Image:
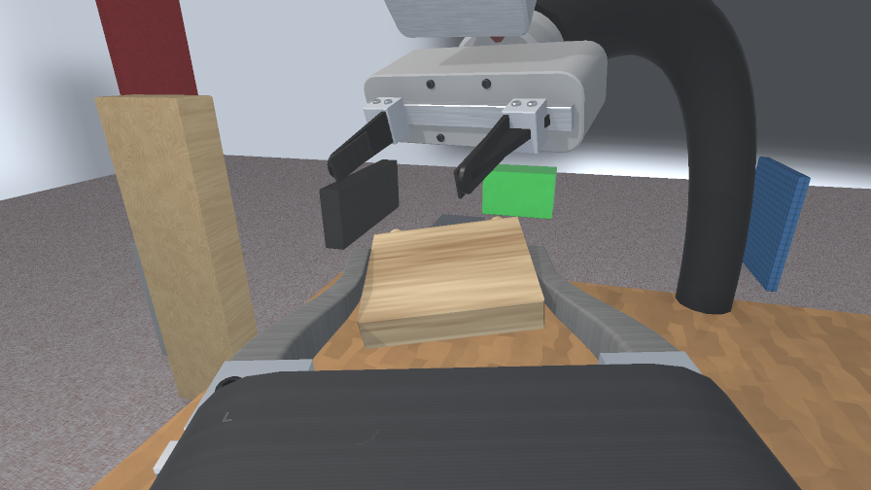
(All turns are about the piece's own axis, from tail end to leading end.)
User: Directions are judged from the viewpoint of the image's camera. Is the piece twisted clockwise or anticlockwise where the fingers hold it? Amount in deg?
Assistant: anticlockwise, 7°
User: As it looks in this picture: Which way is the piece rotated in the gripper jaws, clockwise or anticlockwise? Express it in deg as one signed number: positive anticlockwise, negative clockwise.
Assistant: +7
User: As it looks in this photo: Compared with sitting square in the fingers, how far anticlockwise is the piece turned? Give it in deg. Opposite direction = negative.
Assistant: +7
